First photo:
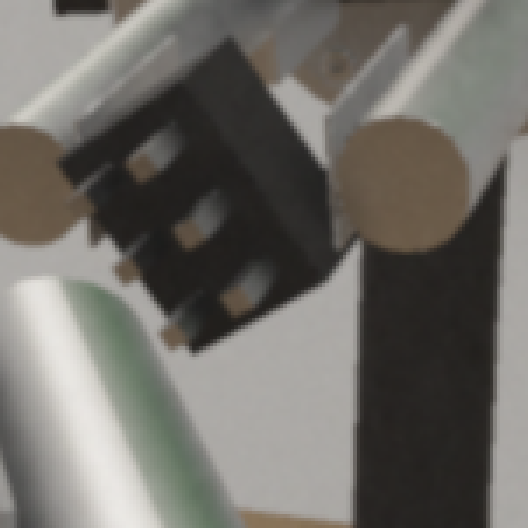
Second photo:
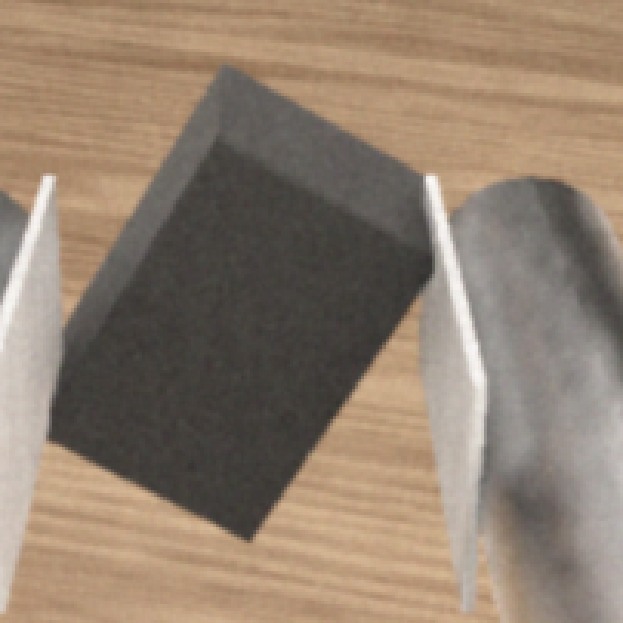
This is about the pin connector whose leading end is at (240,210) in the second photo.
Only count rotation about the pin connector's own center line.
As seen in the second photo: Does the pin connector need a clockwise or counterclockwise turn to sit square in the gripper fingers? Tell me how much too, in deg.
Counterclockwise, 31°
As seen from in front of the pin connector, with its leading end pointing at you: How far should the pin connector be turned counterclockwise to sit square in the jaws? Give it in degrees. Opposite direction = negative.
-31
